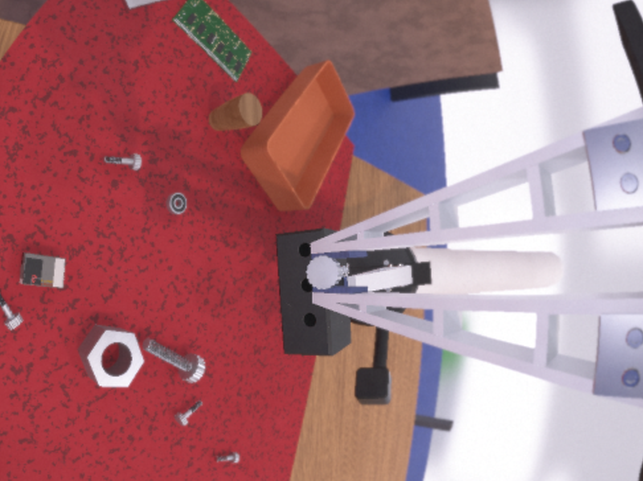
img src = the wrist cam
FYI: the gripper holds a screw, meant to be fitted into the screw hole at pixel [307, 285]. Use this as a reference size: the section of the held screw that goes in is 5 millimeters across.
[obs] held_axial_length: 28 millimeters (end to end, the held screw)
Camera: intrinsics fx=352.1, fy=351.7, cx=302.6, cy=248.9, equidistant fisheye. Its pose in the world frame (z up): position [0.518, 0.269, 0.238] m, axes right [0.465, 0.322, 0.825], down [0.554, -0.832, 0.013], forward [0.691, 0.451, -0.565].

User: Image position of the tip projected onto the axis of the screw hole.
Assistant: (304, 285)
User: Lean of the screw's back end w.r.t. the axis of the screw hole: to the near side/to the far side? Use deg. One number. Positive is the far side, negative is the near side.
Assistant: -3
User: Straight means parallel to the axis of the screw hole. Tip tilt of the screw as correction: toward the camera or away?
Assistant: As correction, the tip should be tilted 3° toward the camera.
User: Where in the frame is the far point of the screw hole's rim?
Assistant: (300, 285)
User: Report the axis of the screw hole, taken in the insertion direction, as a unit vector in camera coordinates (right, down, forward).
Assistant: [0.43, 0.03, 0.90]
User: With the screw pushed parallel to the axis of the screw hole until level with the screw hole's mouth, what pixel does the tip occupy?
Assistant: (345, 271)
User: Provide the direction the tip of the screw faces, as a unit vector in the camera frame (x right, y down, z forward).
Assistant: [0.38, 0.04, 0.93]
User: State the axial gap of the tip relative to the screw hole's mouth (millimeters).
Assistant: 2.8
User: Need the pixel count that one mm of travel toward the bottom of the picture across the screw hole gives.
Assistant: 2.2
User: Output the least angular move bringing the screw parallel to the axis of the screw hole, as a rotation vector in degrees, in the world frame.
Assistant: [2, -3, 1]
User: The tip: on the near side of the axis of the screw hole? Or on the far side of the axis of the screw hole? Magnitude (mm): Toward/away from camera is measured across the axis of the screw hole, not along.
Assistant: 19.0 mm to the near side
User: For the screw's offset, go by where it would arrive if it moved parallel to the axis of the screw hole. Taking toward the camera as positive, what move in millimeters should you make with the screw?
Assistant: -19.0 mm
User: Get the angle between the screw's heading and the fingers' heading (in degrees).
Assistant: 58
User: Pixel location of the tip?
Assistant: (343, 271)
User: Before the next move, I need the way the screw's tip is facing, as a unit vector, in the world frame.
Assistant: [0.84, 0.51, -0.21]
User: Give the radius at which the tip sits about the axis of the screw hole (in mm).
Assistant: 19.4
